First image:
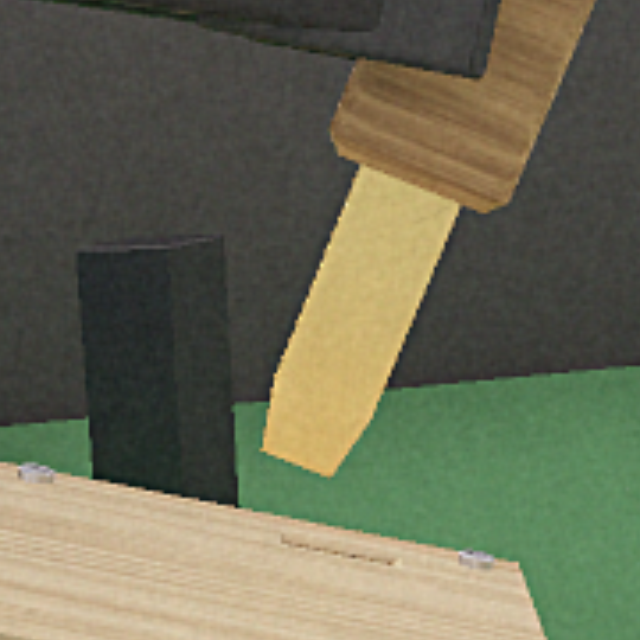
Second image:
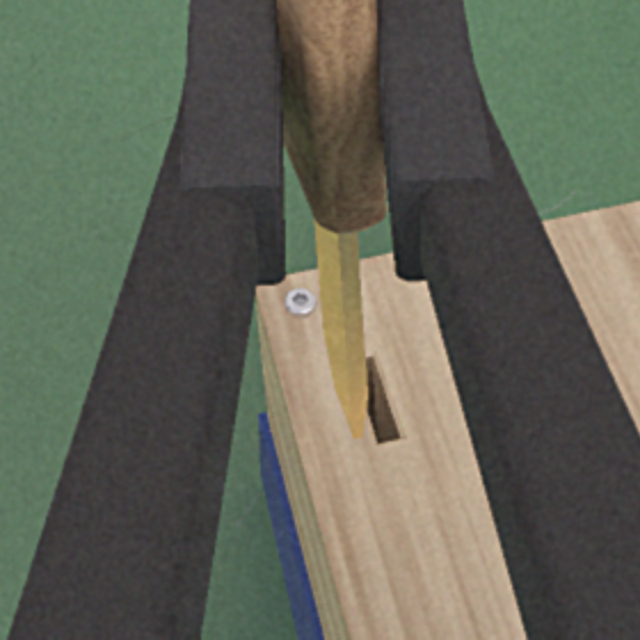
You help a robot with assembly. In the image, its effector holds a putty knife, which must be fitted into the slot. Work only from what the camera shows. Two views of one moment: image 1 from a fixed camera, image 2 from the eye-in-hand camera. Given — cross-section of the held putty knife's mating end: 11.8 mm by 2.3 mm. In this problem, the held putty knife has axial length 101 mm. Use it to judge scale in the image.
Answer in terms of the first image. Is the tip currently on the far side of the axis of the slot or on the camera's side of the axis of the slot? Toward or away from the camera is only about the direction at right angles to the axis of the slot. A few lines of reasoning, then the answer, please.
The first image: tip at (296, 462), slot at (340, 550)
The second image: tip at (348, 412), slot at (375, 395)
Let g be the gap along the axis, d the offset away from the first image's camera, and s the offset to the right in the first image
s ≈ -6.9 mm
In the first image it looks 8.9 mm out along the axis: 0.97 g + 0.23 d = 8.9
In the second image it looks -3.4 mm across the axis (right is positive): -0.98 d - 0.22 s = -3.4
Solving: g = 8.0 mm, d = 5.0 mm
So: Far side

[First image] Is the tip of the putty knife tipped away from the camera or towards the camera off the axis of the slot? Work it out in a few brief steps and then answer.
If it were straight, the putty knife would be seen about 79° from end-on
It's seen about 77° from end-on
Its tail end leans 79 - 77 = 2° towards the camera, so its tip points away from the camera
So: Away

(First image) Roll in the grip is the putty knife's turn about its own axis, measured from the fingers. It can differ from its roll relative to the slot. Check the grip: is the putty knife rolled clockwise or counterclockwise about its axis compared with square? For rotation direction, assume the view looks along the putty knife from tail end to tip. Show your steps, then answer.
Across its tip, its midline runs from (261, 449) to (330, 476)
Square in the fingers, that would run from (263, 448) to (329, 478)
So it's rolled about 14° counterclockwise
So: Counterclockwise

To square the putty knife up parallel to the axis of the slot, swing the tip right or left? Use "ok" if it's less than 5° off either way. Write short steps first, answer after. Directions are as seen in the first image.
Tip at (296, 462)
30 mm back along its center line: (396, 218)
If it were straight, that would be at (347, 203)
The difference has a component of 51.0 px right
At about 9.0 px/mm, that's 51.0 / 9.0 = 5.7 mm
Its tail end leans asin(5.7 / 30) = 11° that way, so its tip points left
So: Right
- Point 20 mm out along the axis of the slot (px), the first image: (375, 379)
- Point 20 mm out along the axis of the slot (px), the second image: (371, 296)
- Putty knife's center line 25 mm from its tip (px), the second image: (336, 249)
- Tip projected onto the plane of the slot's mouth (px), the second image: (350, 450)
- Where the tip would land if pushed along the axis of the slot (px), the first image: (282, 529)

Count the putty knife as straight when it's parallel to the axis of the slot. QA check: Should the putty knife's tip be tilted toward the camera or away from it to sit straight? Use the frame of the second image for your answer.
The tip should be tilted 11° away from the camera.

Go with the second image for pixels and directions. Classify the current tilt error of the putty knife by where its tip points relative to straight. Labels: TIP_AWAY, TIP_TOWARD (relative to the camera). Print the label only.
TIP_TOWARD
